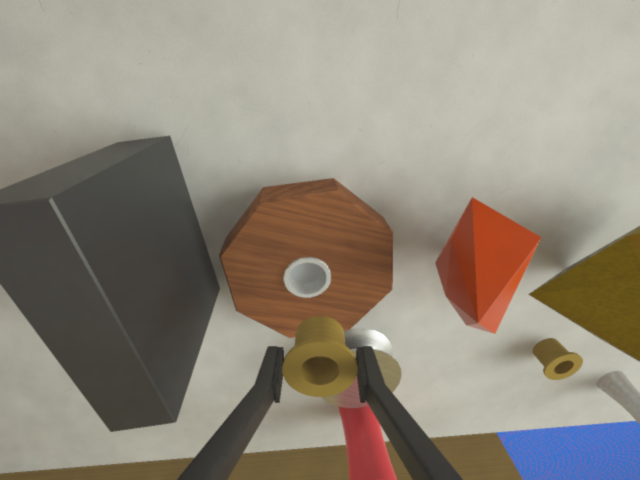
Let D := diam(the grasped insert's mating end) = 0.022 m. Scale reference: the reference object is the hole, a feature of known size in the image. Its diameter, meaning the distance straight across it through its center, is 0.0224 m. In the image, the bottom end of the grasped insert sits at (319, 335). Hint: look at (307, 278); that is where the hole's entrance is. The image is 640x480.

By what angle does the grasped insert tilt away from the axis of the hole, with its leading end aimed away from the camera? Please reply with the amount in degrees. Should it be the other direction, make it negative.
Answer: 4
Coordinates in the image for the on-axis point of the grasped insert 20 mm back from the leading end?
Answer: (319, 370)
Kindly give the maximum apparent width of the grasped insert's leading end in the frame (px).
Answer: 48 px
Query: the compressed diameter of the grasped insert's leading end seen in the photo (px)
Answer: 37 px
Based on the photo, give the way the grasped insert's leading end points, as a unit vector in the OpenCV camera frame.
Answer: [0.00, -0.42, 0.91]
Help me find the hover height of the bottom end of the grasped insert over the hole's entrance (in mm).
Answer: 45 mm
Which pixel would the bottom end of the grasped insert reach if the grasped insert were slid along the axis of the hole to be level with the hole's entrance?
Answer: (313, 278)
